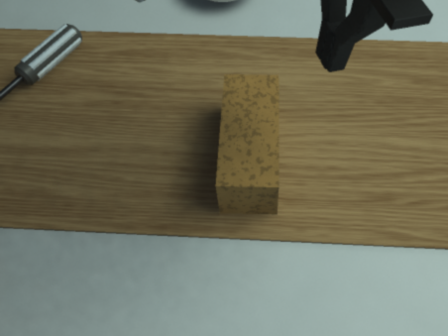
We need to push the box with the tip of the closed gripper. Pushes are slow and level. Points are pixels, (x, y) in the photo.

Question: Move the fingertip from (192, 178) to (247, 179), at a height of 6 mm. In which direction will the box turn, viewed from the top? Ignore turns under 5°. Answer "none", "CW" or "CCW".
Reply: CCW
